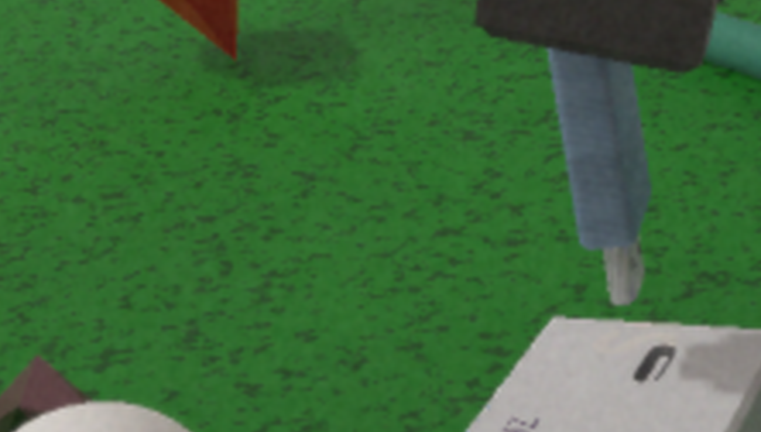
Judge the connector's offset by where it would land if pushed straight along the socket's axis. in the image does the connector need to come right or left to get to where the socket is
right
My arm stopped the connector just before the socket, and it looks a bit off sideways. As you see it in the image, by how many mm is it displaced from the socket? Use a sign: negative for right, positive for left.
+2 mm
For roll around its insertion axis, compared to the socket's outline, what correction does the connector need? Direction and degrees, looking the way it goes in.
Clockwise 8°
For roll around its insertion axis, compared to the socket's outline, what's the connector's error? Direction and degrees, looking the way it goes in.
Counterclockwise 8°
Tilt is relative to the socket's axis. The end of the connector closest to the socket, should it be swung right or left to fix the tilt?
It should be swung left.
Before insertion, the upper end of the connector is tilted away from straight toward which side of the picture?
Left
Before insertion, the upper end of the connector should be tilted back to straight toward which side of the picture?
Right
